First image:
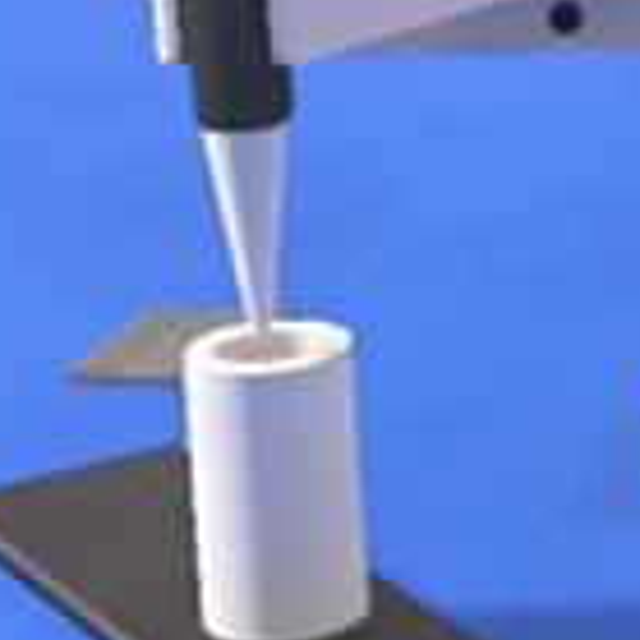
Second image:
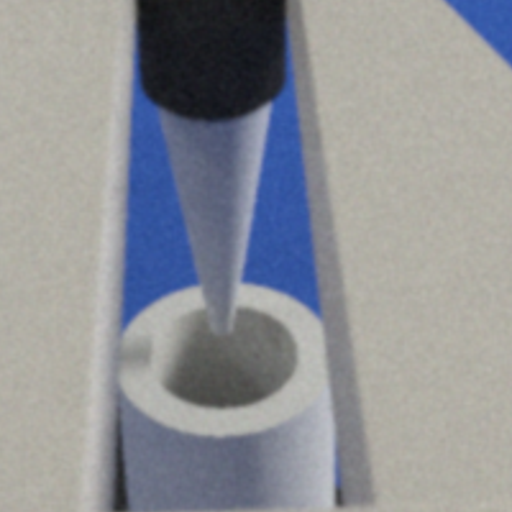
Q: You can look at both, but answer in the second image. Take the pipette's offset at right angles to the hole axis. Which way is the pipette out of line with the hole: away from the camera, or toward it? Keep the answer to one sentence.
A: It is out of line away from the camera.
